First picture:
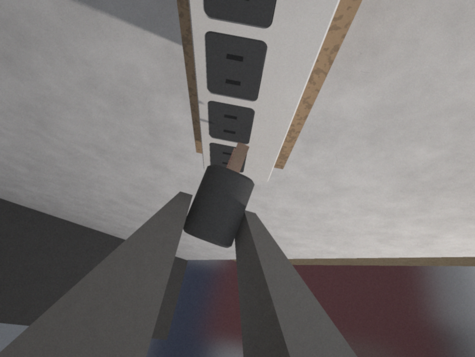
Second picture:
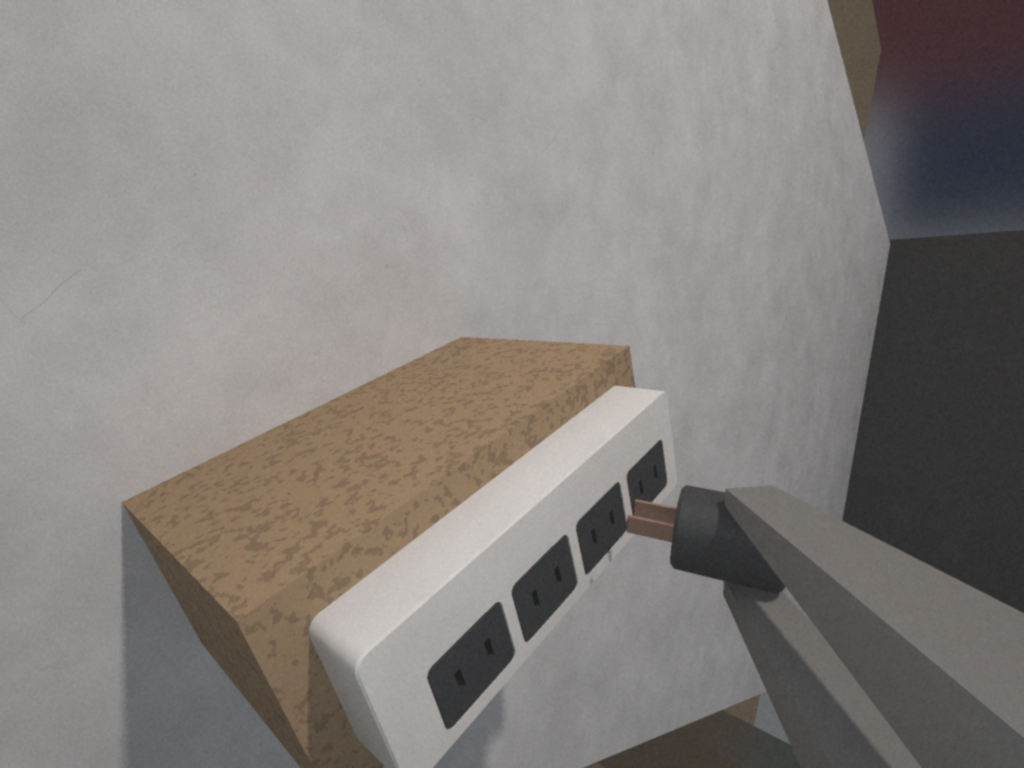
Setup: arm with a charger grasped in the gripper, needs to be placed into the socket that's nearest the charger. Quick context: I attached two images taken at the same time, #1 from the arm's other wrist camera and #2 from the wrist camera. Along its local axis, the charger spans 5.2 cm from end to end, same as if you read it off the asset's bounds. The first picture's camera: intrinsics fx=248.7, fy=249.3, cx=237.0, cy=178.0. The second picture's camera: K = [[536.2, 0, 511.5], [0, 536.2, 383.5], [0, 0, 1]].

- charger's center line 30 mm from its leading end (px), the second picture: [716, 533]
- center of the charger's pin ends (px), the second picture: [630, 515]
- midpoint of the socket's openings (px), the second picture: [603, 527]

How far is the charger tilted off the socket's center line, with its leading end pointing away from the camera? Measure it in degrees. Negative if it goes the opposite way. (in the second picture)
-20
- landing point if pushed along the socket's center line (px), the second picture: [601, 506]

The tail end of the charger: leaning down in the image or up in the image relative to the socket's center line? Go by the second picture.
up

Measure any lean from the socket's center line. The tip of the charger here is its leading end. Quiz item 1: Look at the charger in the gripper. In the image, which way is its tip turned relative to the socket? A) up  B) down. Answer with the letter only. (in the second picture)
B
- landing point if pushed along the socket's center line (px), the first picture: [245, 129]
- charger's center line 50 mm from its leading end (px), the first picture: [206, 235]
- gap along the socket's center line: 0.0127 m
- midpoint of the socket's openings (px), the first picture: [229, 124]

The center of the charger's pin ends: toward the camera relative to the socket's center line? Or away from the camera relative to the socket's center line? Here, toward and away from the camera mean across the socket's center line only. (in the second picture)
toward

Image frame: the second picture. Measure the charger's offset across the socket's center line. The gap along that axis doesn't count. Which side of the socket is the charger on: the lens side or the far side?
the lens side

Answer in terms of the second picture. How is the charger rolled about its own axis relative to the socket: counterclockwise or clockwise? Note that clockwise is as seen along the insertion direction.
clockwise
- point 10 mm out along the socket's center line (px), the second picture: [625, 534]

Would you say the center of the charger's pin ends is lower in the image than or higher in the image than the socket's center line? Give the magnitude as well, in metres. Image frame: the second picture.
higher, 0.0074 m
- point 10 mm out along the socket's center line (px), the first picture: [226, 138]
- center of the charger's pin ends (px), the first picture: [241, 147]
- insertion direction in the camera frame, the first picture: [0.18, -0.86, 0.47]
